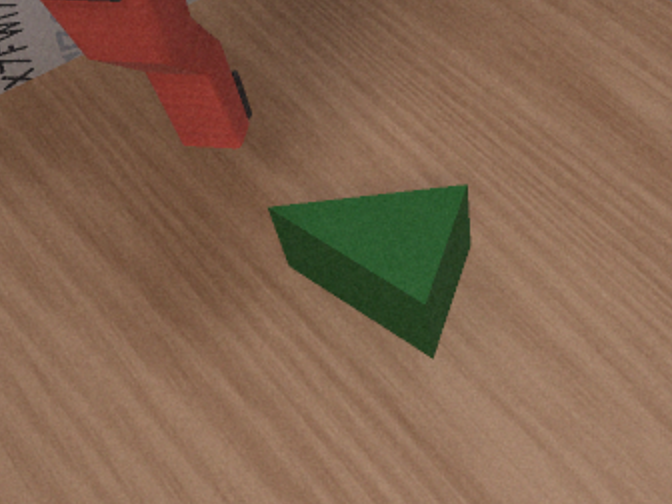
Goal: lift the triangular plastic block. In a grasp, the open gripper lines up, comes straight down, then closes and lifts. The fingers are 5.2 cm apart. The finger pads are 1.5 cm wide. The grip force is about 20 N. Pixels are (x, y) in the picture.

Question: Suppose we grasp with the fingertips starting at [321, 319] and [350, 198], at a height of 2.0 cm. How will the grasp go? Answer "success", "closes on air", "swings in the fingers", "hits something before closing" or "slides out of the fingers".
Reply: success
